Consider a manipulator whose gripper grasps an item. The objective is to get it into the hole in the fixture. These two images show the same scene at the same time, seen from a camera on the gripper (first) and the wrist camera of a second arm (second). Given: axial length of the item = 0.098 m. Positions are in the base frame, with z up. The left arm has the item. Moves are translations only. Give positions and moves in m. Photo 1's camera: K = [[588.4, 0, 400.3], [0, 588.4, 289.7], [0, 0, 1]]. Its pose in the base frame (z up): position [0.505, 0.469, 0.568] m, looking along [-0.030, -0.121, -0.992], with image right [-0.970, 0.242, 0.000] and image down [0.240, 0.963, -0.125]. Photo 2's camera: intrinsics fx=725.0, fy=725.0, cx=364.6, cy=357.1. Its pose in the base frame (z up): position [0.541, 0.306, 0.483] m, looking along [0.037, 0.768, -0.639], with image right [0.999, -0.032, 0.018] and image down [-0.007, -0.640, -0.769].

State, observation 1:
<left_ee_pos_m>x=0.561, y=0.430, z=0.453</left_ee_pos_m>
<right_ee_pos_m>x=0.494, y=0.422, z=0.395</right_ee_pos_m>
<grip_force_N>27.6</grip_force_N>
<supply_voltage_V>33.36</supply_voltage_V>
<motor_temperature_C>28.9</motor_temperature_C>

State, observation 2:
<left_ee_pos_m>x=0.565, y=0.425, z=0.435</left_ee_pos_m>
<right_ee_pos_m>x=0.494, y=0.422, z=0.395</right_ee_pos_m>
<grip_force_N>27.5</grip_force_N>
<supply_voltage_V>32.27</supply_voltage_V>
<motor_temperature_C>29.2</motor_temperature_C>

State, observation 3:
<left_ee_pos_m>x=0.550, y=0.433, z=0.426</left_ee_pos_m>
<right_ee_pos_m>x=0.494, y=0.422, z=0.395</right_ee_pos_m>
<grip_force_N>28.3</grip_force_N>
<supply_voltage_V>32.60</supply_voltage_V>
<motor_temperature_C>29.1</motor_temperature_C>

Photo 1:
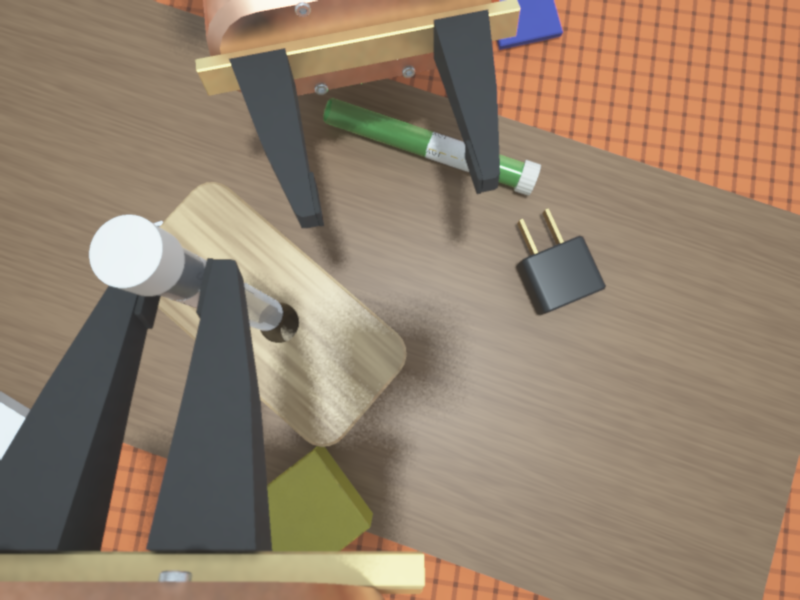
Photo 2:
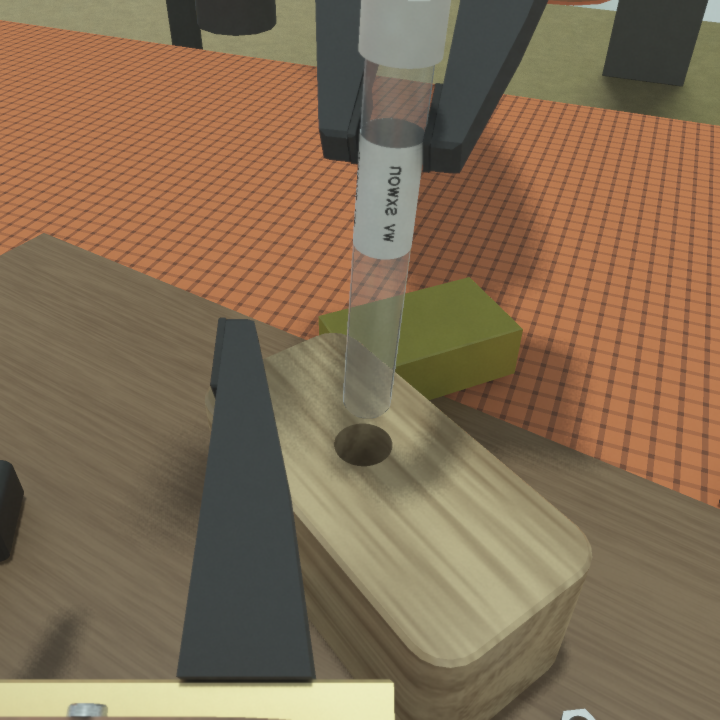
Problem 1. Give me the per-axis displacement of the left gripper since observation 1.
x=-0.011, y=0.003, z=-0.027
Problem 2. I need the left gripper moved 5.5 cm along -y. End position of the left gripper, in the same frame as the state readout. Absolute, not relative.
x=0.550, y=0.378, z=0.426
